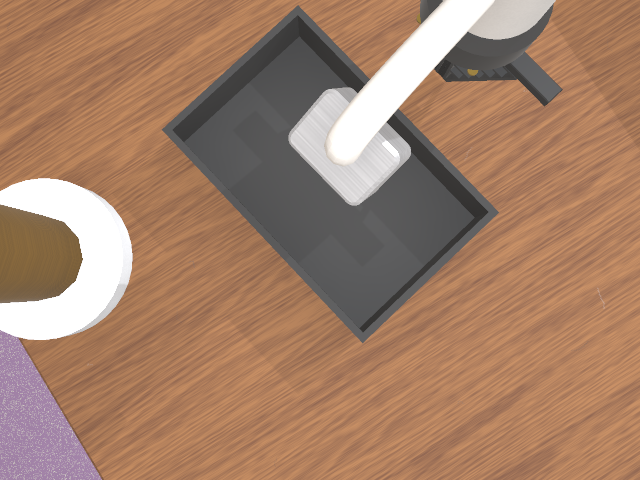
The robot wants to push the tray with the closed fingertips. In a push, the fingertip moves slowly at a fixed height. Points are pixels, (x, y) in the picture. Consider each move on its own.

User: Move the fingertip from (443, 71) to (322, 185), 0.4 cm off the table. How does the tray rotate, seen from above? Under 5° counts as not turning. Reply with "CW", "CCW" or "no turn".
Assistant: no turn

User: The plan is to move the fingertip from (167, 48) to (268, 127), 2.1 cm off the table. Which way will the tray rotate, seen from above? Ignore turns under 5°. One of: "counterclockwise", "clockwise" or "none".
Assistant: none

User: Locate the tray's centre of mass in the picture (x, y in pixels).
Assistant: (329, 177)

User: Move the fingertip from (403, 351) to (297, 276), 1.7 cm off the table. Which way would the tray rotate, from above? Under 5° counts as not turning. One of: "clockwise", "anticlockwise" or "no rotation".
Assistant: clockwise

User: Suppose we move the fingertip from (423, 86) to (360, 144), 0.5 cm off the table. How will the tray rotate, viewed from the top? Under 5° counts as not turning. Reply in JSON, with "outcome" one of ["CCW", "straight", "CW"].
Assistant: {"outcome": "straight"}

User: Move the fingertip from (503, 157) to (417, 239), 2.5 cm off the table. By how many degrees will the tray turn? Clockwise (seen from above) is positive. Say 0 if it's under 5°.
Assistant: 20
